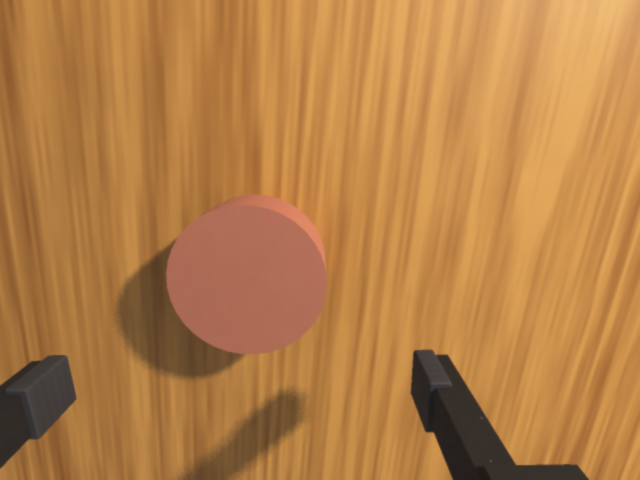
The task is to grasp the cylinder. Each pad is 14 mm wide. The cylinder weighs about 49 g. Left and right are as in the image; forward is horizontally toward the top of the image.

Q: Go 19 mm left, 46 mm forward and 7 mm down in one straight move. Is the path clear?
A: Yes.
